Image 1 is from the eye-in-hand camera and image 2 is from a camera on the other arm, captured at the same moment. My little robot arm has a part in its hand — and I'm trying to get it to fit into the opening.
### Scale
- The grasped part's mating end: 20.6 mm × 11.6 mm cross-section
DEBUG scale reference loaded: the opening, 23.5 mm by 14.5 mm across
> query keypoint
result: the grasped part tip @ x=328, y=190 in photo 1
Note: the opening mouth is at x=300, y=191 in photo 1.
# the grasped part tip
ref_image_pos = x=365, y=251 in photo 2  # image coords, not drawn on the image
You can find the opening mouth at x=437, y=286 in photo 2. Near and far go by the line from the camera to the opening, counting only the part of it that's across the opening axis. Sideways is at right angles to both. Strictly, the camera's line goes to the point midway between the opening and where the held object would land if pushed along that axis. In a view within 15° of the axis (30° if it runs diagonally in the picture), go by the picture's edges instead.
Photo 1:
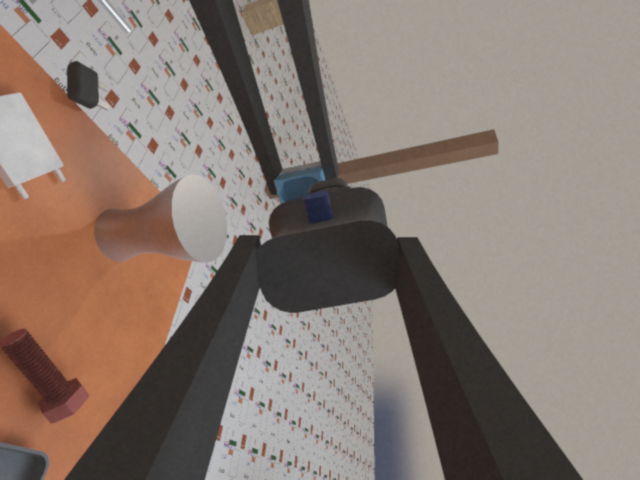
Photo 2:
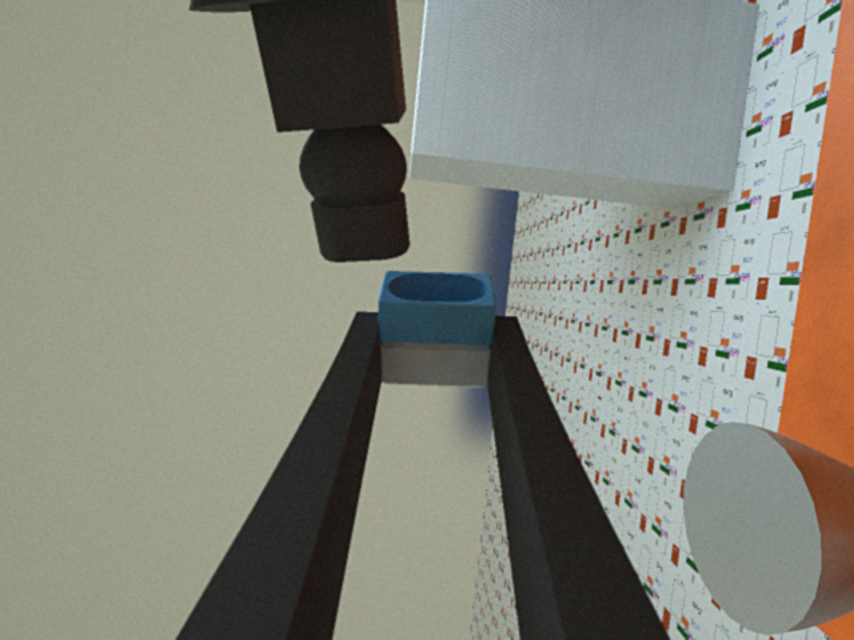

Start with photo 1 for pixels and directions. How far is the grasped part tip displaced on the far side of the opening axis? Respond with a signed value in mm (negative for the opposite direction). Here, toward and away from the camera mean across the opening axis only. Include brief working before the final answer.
Photo 1: tip at x=328, y=190, opening at x=300, y=191
Photo 2: tip at x=365, y=251, opening at x=437, y=286
Let g be the gap along the axis, d the offset away from photo 1's camera, and s the offset to the right in photo 1
s ≈ 13.5 mm
In photo 1 it looks -6.9 mm out along the axis: 0.37 g + 0.93 d - 0.08 s = -6.9
In photo 2 it looks 7.5 mm out along the axis: 0.9 g + 0.37 d + 0.26 s = 7.5
Solving: g = 8.4 mm, d = -9.6 mm
Answer: -9.6
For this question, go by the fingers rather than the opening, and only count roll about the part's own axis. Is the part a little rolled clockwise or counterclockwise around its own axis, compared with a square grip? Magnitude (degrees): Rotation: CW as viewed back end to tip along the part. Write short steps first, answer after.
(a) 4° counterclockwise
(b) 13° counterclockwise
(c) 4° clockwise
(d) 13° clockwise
Across its tip, its midline runs from x=310, y=194 to x=347, y=186
Square in the fingers, that would run from x=309, y=190 to x=347, y=190
So it's rolled about 13° counterclockwise
Answer: b
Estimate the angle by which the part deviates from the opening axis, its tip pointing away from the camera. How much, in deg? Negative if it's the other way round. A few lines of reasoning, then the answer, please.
If it were straight, the part would be seen about 20° from end-on
It's seen about 18° from end-on
Its back end leans 20 - 18 = 2° towards the camera, so its tip points away from the camera
Answer: 2
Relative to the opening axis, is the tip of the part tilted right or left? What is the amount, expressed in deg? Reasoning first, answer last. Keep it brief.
Tip at x=328, y=190
50 mm back along its center line: x=328, y=229
If it were straight, that would be at x=316, y=231
The difference has a component of 10.2 px right
At about 2.53 px/mm, that's 10.2 / 2.53 = 4.0 mm
Its back end leans asin(4.0 / 50) = 5° that way, so its tip points left
Answer: 5° left
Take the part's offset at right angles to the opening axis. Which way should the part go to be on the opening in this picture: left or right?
left
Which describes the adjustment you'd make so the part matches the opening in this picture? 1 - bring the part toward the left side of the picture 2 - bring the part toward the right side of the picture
1
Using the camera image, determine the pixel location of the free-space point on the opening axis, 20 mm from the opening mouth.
x=294, y=204
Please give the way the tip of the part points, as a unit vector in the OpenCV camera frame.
[0.02, -0.43, 0.90]
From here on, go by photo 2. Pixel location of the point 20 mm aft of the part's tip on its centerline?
x=352, y=162
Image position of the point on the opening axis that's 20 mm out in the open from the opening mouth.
x=439, y=203
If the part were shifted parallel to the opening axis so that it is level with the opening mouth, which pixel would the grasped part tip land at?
x=367, y=285
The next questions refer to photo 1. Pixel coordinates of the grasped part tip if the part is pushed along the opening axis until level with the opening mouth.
x=330, y=184
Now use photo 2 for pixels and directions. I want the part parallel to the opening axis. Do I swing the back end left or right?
Right
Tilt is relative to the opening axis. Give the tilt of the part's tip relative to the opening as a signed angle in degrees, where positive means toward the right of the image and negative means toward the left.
+6°
